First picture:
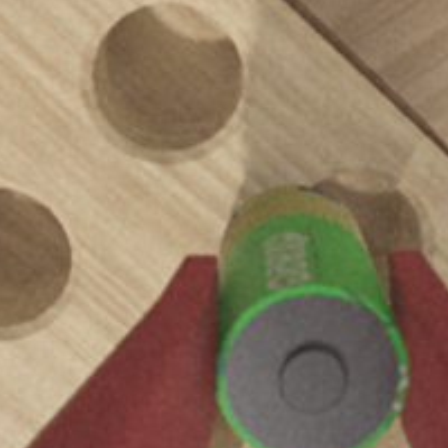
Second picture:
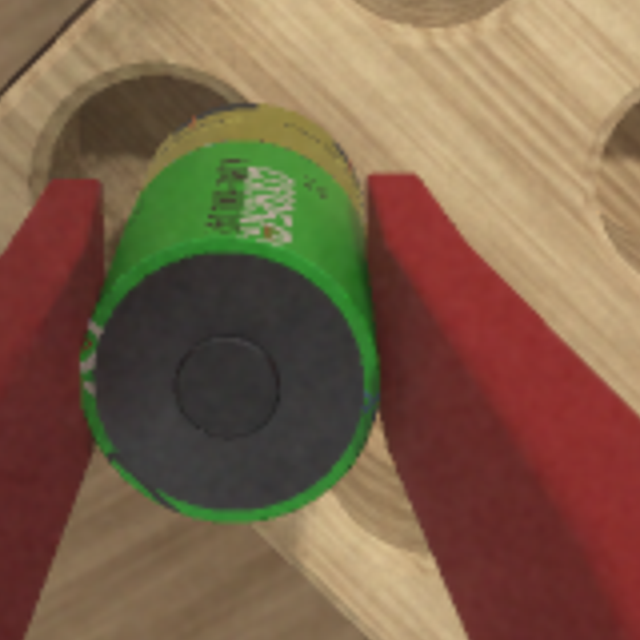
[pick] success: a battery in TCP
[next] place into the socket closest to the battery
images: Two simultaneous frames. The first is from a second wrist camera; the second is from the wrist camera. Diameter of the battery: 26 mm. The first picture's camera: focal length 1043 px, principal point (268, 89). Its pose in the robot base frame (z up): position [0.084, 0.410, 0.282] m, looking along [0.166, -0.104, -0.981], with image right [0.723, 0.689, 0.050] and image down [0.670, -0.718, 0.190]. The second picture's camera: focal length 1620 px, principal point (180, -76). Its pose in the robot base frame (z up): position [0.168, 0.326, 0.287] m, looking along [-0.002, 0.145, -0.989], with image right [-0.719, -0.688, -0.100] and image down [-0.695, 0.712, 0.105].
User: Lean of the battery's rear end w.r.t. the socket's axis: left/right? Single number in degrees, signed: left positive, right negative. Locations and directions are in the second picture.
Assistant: -1
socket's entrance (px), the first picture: (352, 247)
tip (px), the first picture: (291, 254)
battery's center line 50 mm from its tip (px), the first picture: (312, 377)
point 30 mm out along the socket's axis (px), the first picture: (376, 311)
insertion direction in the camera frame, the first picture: [-0.05, -0.19, 0.98]
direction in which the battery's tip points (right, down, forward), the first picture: [-0.03, -0.17, 0.98]
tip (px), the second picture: (251, 210)
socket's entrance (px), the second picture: (156, 189)
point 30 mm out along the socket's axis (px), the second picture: (123, 268)
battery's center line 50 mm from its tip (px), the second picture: (227, 383)
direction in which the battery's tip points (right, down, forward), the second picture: [0.08, -0.12, 0.99]
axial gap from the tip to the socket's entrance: 5.1 mm
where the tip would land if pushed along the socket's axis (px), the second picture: (253, 198)
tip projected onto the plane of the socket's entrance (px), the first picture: (289, 244)

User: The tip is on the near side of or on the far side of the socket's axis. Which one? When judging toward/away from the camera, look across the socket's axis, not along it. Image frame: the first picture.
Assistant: near side

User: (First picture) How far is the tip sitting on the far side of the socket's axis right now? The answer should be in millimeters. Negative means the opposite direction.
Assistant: -3.9
